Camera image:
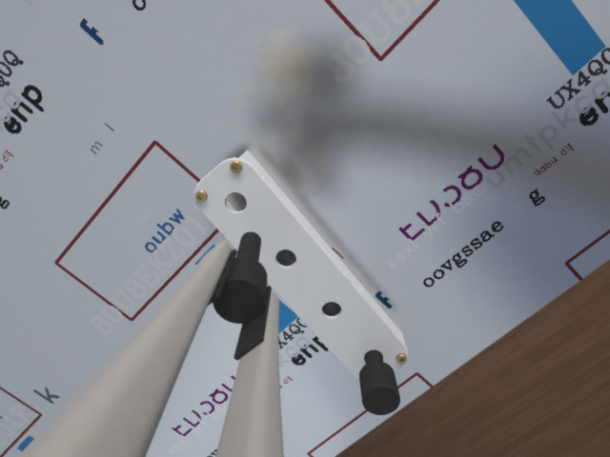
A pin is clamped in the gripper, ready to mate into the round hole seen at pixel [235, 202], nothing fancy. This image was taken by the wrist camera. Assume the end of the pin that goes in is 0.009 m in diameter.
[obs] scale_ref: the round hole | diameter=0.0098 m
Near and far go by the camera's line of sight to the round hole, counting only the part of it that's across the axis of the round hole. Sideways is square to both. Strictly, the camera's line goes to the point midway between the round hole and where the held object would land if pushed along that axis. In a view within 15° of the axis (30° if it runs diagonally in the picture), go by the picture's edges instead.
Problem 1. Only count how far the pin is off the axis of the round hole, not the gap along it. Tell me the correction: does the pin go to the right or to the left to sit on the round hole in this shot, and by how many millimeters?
To the left, 13.9 millimeters
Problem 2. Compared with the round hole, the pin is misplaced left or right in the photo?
Right
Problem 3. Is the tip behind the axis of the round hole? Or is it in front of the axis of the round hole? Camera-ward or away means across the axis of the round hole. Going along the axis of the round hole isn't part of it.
Behind
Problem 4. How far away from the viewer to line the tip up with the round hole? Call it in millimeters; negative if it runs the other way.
-8.5
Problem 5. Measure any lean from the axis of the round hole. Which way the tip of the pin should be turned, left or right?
It should be turned to the right.
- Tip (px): (251, 241)
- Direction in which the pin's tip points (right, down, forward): [-0.05, -0.35, 0.93]
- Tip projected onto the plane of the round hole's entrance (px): (254, 232)
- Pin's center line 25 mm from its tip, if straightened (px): (240, 266)
